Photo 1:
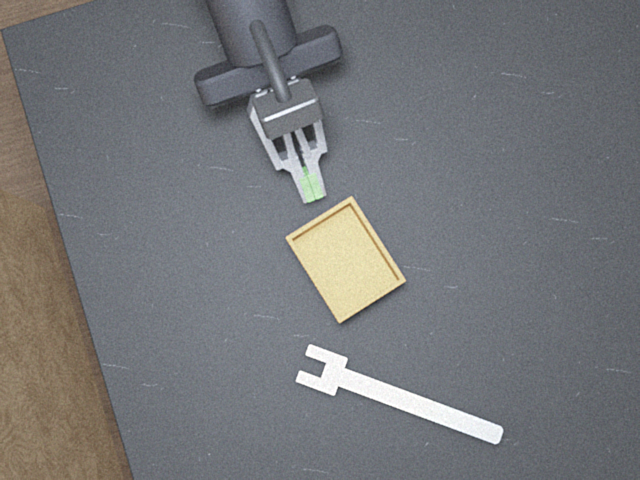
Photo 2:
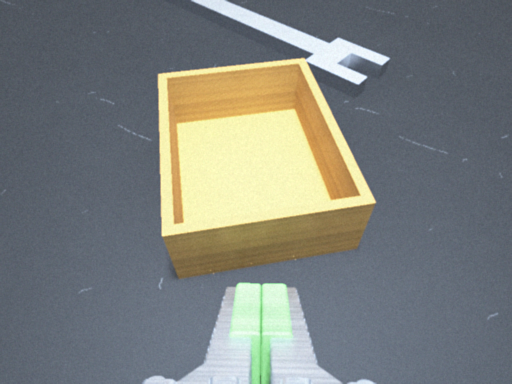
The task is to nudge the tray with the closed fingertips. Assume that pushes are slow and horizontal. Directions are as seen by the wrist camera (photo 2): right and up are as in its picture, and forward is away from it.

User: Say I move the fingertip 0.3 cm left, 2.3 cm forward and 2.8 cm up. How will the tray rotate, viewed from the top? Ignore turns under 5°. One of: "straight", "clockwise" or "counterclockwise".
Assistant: straight

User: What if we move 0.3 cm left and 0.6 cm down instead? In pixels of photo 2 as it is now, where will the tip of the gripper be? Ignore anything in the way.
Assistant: (251, 329)

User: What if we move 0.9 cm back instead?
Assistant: (261, 321)

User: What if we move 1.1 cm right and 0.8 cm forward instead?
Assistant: (290, 304)
